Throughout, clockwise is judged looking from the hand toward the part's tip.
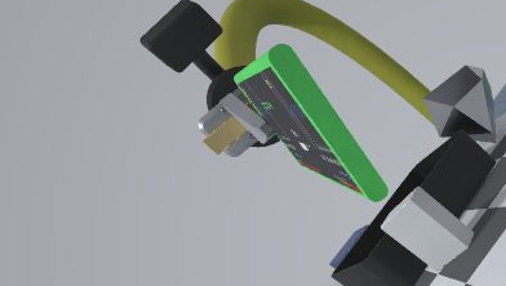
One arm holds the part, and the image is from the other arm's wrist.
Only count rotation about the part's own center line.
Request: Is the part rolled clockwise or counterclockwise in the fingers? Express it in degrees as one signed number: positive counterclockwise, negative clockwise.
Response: 8
